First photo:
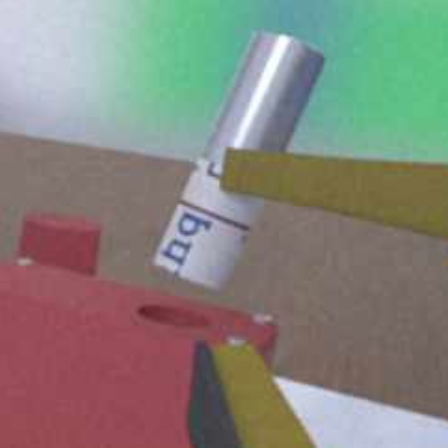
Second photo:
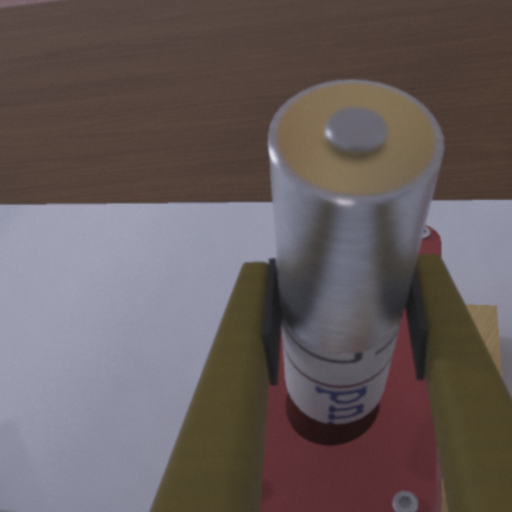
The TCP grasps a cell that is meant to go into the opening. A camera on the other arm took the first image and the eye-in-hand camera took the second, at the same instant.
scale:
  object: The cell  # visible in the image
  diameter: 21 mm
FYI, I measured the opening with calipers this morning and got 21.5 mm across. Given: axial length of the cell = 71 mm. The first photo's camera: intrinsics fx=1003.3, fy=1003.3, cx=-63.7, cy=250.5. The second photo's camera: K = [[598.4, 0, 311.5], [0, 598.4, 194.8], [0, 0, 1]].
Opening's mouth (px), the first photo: [174, 316]
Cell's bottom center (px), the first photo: [187, 276]
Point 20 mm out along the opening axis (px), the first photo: [185, 249]
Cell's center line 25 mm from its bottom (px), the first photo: [223, 195]
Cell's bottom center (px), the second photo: [335, 374]
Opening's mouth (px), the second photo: [332, 400]
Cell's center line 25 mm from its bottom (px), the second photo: [340, 316]
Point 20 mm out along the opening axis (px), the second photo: [320, 343]
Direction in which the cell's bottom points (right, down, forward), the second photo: [-0.01, 0.64, 0.77]
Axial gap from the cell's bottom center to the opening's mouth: 1.18 cm
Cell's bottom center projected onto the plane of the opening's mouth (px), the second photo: [341, 406]
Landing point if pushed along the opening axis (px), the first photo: [180, 315]

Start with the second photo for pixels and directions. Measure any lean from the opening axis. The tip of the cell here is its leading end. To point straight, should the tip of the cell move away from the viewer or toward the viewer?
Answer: toward

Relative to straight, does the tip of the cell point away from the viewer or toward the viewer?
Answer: away

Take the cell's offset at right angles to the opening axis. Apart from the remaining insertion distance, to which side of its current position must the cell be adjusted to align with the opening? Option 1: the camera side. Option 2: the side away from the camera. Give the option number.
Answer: 2

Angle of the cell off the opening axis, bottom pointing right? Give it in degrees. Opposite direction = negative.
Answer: -6

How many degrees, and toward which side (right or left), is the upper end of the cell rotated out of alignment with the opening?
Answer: 6° to the right

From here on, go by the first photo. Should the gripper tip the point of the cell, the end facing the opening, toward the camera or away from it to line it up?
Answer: Away from it

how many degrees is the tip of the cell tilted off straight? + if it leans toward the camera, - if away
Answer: +8°
